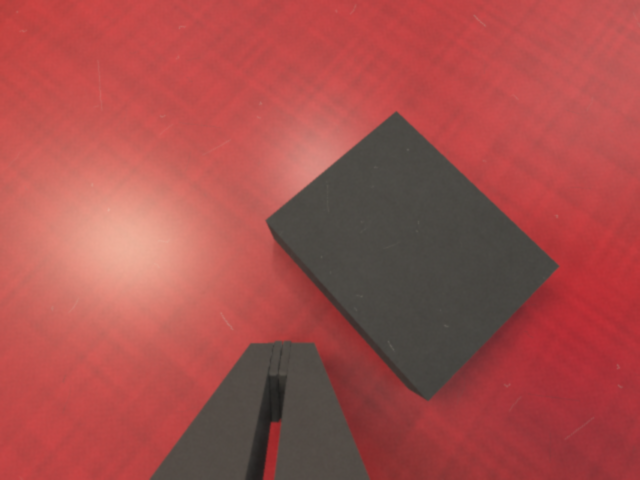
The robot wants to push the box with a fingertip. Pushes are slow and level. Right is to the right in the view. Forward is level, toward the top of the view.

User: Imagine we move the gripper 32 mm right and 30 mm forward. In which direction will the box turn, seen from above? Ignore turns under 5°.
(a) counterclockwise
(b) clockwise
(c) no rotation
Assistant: c

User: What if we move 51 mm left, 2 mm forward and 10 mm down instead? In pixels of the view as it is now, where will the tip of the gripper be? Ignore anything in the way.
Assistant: (129, 353)

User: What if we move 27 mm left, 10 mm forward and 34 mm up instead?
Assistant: (147, 326)
